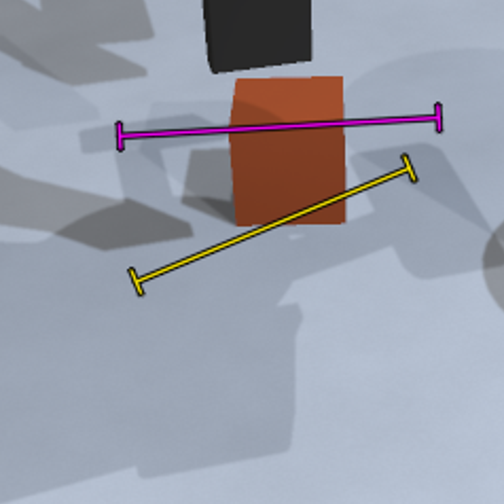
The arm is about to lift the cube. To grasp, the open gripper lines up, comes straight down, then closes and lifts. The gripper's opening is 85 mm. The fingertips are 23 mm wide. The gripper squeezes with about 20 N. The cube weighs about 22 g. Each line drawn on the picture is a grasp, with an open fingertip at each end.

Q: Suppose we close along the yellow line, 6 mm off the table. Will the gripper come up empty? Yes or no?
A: Yes
